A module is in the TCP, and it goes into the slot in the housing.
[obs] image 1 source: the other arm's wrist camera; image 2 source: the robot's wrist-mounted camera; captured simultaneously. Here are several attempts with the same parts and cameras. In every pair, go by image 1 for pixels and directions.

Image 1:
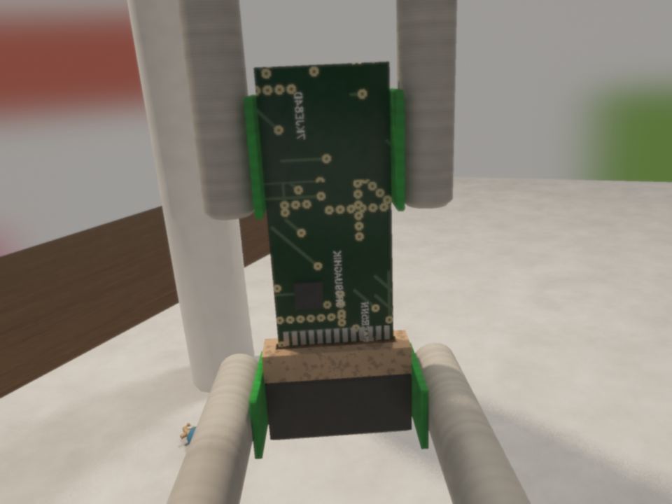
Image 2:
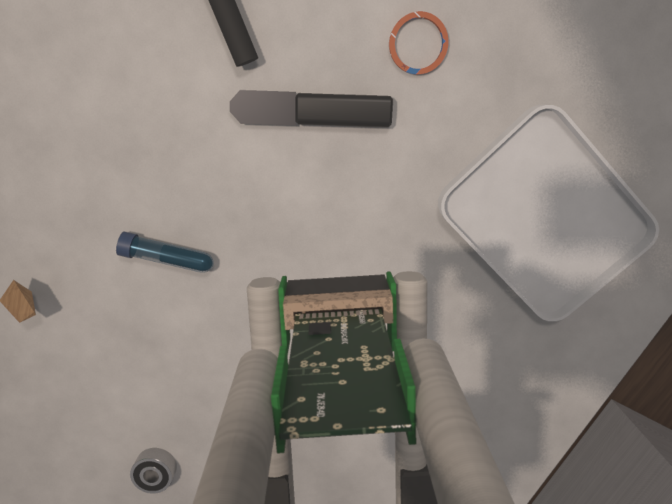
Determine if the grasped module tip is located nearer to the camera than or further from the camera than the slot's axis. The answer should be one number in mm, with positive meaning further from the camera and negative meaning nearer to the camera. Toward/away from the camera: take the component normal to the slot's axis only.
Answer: 0
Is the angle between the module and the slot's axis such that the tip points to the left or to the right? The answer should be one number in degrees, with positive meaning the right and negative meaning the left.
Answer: 0.0
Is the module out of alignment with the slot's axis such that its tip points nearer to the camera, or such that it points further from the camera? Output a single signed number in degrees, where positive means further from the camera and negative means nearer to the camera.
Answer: 0.0
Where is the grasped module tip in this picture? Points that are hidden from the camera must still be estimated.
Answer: (336, 342)

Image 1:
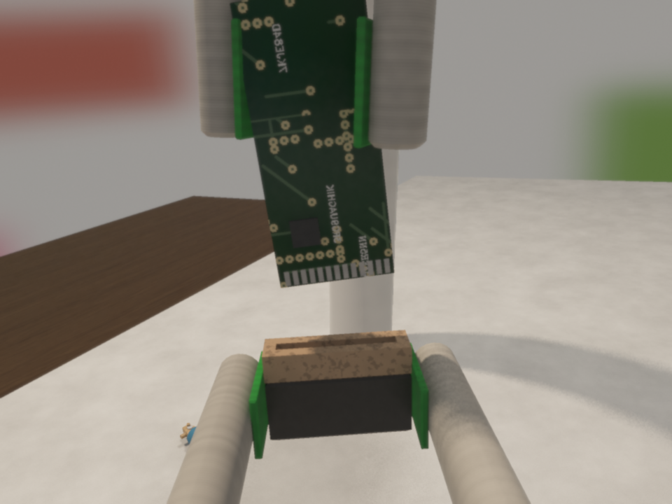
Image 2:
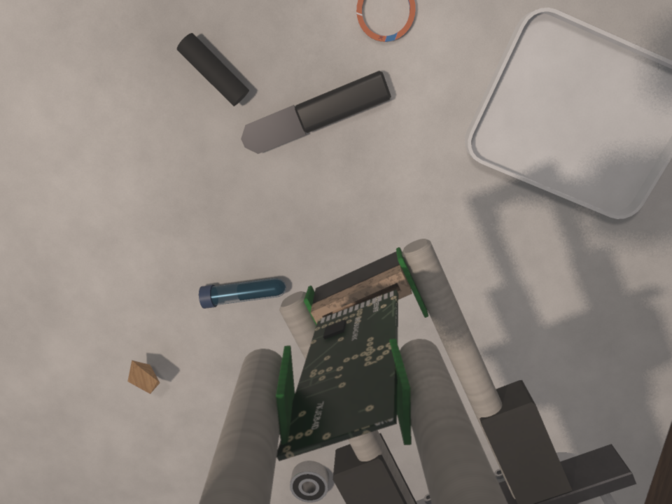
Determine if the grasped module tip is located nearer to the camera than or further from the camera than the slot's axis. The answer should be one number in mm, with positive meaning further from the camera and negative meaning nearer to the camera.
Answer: 5
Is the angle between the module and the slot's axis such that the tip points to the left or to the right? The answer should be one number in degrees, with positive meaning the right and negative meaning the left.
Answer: 4.9
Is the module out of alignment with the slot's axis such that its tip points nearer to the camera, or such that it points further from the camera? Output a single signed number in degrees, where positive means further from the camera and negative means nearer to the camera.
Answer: 0.3
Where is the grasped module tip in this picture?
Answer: (337, 279)

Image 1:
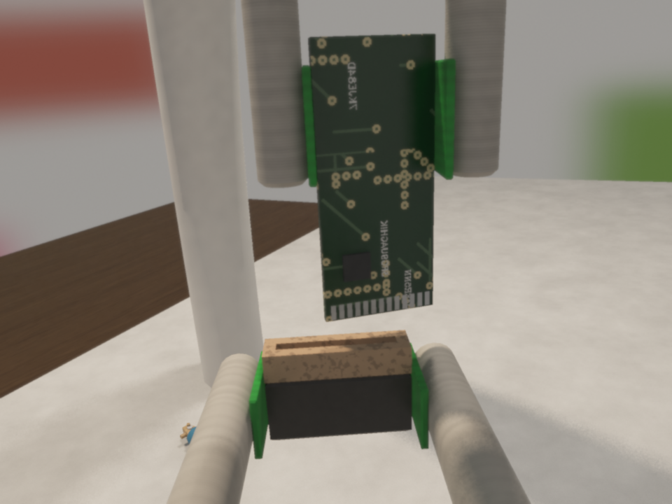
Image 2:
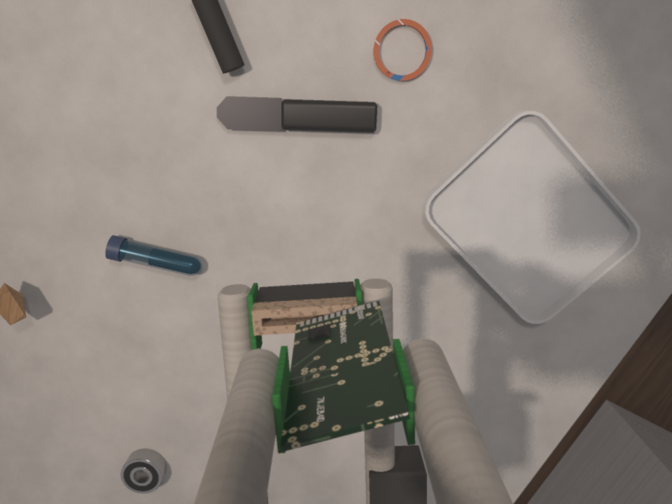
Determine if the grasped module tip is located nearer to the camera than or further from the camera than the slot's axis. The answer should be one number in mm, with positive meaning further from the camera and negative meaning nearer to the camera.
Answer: 5
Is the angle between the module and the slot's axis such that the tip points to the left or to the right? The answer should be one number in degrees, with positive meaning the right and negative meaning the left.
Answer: 0.0
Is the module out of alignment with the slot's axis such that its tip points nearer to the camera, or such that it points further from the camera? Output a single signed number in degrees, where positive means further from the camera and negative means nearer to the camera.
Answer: 0.0
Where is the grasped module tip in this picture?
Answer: (379, 312)

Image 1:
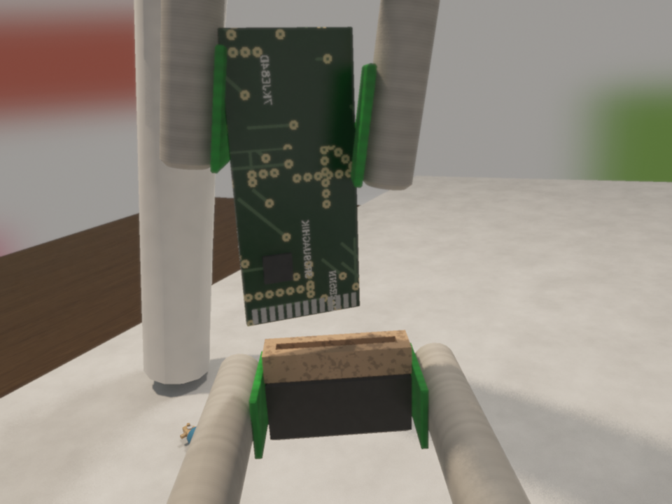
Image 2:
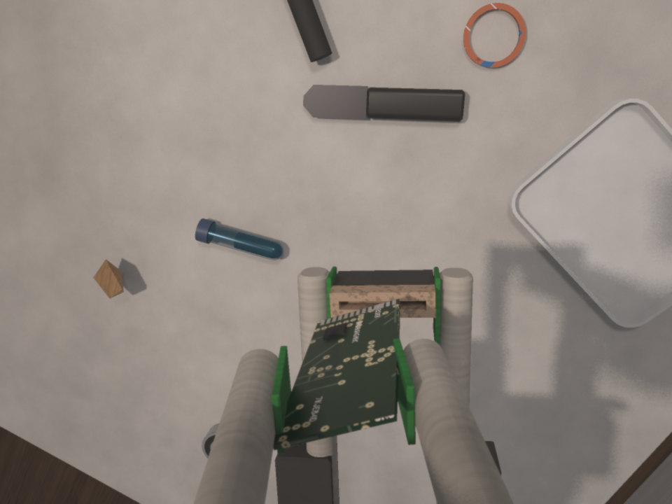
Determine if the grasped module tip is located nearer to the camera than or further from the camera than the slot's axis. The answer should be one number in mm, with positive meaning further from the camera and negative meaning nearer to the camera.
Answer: 1
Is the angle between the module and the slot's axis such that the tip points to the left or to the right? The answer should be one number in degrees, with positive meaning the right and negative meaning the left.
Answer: -0.5
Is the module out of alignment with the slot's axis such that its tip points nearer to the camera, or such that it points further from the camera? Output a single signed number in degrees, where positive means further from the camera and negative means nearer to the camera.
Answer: 0.0
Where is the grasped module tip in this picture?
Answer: (304, 315)

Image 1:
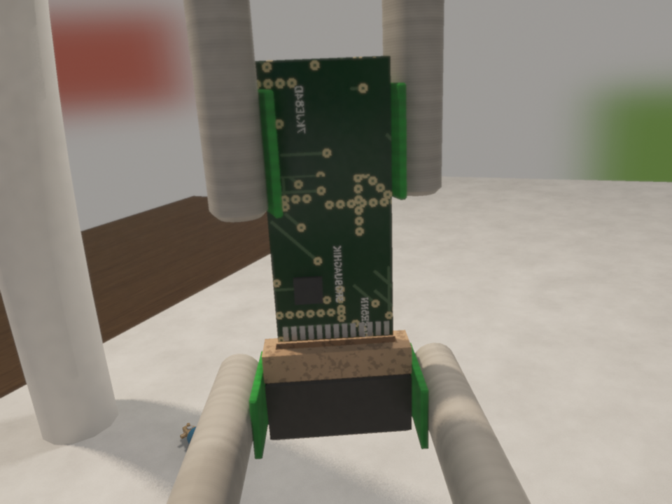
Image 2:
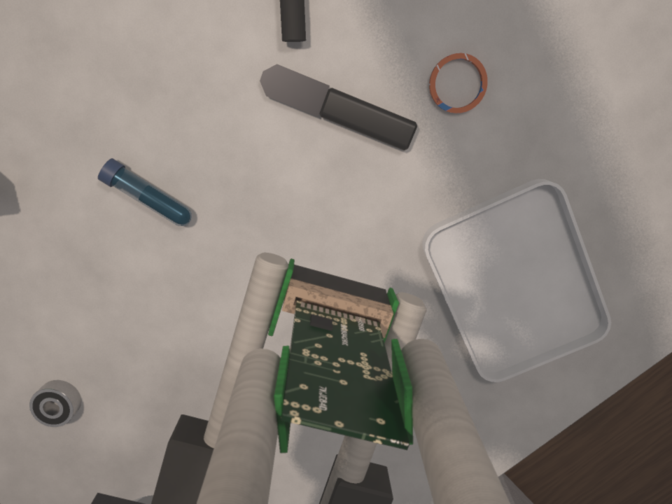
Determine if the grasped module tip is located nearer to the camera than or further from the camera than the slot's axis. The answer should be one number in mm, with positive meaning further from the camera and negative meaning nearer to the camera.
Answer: 0
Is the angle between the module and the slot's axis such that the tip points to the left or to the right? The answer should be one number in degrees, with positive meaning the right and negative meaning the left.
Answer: -0.2
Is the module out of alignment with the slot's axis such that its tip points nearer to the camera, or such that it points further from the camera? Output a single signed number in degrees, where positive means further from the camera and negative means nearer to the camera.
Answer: -0.1
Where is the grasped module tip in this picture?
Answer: (335, 337)

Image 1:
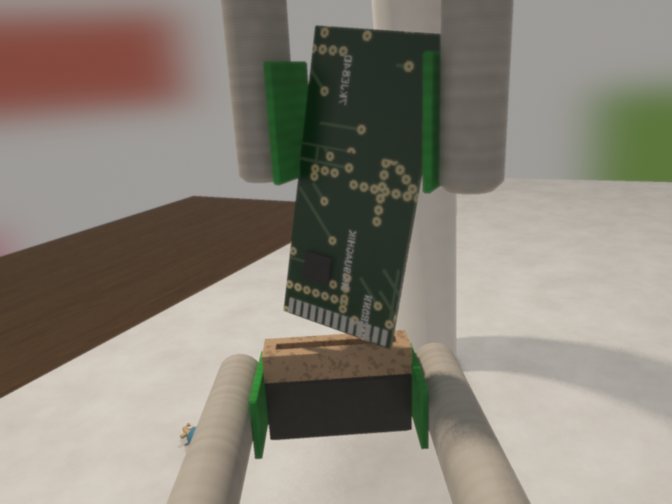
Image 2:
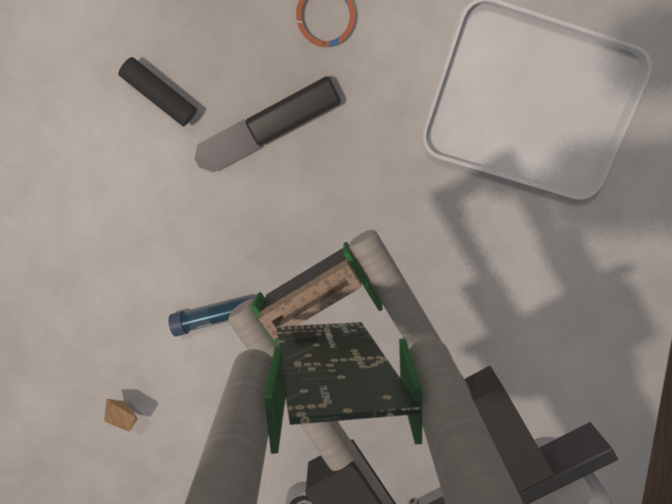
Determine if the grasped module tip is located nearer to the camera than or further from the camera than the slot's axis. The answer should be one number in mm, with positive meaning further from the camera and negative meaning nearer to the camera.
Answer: -6
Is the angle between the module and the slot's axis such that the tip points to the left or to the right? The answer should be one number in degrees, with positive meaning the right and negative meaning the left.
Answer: -10.2
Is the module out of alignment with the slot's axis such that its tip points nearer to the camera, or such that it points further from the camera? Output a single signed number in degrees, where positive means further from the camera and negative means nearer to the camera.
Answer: -2.1
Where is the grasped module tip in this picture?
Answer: (335, 328)
